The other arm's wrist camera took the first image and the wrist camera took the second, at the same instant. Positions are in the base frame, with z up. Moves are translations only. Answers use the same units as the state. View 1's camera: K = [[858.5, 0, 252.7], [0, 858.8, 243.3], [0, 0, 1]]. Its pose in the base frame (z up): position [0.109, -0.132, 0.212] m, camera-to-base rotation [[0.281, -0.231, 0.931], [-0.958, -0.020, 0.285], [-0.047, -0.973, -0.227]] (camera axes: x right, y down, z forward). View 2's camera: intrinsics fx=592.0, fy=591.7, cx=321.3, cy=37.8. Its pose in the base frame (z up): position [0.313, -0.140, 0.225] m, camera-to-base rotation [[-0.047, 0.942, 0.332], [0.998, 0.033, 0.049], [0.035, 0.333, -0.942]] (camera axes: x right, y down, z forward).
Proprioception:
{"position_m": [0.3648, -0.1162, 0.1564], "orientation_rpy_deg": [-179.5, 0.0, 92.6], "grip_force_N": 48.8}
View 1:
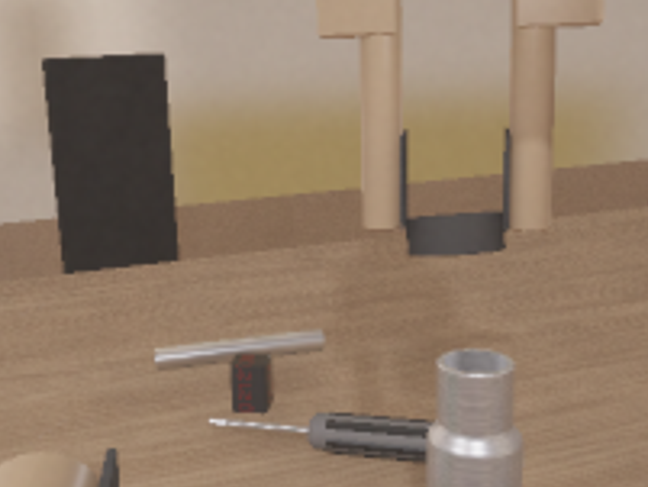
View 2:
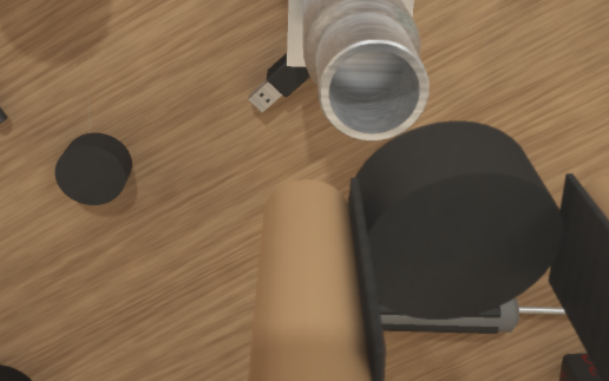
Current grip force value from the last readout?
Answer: 48.8 N
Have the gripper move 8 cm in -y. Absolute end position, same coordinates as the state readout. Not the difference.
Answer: [0.3648, -0.1962, 0.1564]
